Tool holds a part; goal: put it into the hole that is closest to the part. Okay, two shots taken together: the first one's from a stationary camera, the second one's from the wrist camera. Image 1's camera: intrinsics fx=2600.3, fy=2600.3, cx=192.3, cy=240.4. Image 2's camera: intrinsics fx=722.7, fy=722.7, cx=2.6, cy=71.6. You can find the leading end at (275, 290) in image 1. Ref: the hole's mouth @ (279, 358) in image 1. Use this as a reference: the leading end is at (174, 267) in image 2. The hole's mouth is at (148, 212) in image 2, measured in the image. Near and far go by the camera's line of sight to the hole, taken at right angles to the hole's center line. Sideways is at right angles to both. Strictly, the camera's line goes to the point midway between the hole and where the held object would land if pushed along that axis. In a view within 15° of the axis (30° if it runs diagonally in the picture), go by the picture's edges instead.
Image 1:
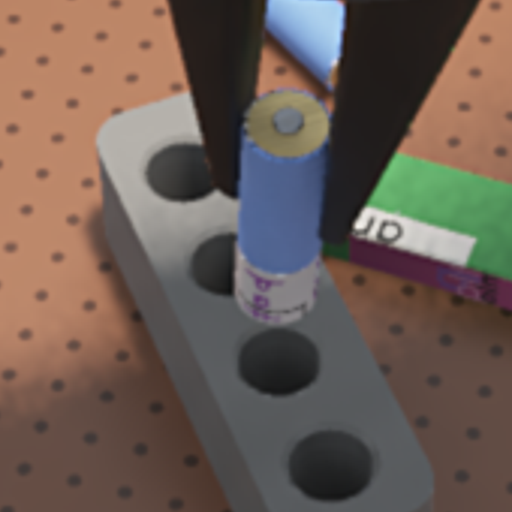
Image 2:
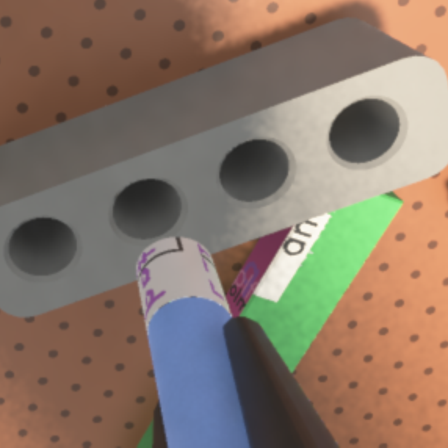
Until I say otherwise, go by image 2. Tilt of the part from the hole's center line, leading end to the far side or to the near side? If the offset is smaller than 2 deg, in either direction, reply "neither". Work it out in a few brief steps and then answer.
If it were straight, the part would be seen about 39° from end-on
It's seen about 39° from end-on
Its rear end leans 39 - 39 = 0°
So: neither
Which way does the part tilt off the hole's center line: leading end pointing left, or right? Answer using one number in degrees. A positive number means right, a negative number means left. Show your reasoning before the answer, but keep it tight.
Leading end at (174, 267)
30 mm back along its center line: (207, 395)
If it were straight, that would be at (228, 387)
The difference has a component of 22.2 px left
At about 6.7 px/mm, that's 22.2 / 6.7 = 3.3 mm
Its rear end leans asin(3.3 / 30) = 6° that way, so its leading end points right
So: 6
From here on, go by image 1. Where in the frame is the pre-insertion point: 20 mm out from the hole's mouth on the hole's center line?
(277, 290)
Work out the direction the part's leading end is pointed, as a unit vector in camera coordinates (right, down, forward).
[-0.01, 0.54, 0.84]
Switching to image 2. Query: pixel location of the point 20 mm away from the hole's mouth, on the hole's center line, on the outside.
(173, 268)
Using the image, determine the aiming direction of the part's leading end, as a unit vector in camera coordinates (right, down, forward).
[0.05, -0.40, 0.92]
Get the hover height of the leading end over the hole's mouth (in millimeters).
20.1
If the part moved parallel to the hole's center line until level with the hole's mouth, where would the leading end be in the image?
(148, 210)
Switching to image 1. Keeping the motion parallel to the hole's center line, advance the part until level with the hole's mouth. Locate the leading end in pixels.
(277, 358)
